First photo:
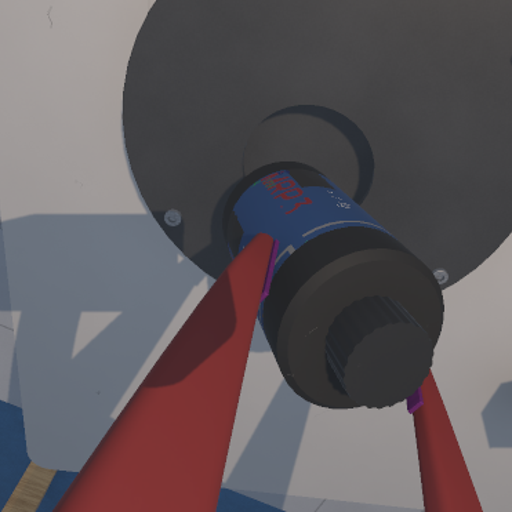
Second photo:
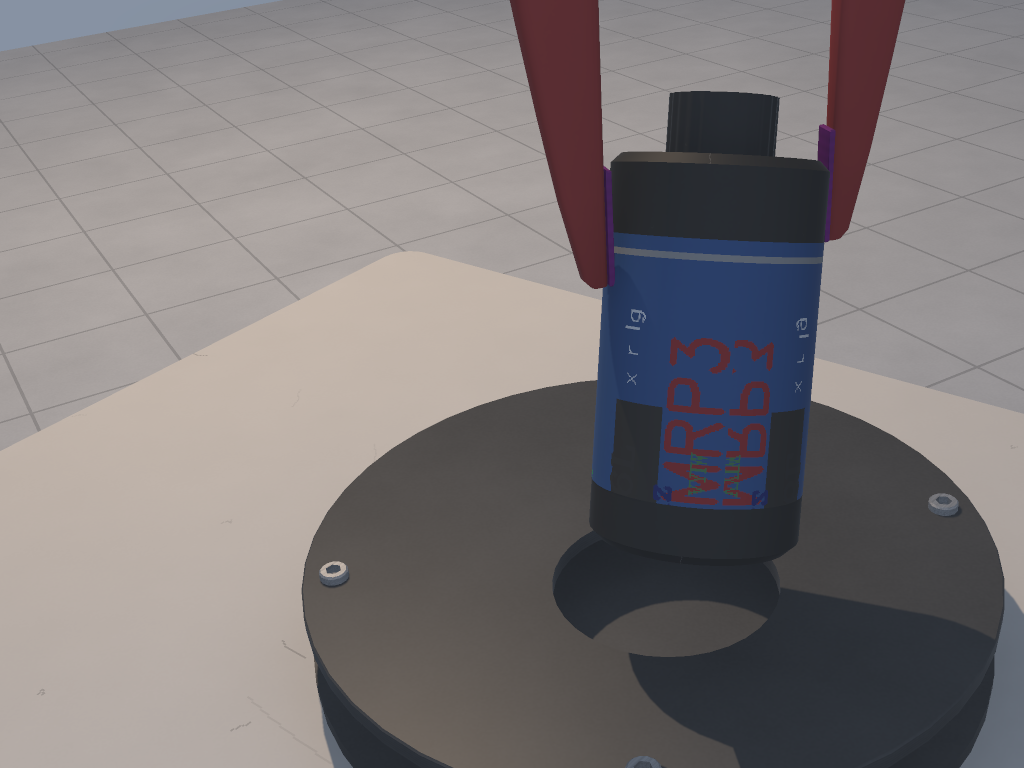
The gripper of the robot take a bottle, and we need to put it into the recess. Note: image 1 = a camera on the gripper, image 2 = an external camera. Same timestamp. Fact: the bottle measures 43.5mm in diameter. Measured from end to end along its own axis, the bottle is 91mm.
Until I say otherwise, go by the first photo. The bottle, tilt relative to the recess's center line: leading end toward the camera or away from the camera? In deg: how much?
away, 9°
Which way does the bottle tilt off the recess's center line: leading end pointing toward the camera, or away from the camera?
away
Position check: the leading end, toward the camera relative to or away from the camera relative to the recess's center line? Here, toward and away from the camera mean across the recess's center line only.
away
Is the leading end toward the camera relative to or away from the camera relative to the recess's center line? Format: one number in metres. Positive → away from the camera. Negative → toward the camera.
+0.0119
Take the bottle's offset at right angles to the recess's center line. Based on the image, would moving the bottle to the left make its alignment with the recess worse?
Yes
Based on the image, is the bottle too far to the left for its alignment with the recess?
Yes
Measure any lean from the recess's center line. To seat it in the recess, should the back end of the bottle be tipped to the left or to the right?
left
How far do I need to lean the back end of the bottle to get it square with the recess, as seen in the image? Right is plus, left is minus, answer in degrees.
-20°
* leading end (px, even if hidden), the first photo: (281, 217)
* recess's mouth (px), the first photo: (308, 168)
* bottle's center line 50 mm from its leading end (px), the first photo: (327, 280)
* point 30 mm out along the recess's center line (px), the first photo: (303, 202)
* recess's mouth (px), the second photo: (665, 580)
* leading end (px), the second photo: (691, 537)
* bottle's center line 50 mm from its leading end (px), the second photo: (709, 300)
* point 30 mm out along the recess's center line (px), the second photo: (663, 469)
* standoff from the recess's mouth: 0.0209 m
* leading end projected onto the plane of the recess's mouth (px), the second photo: (691, 615)
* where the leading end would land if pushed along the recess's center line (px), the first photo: (286, 193)
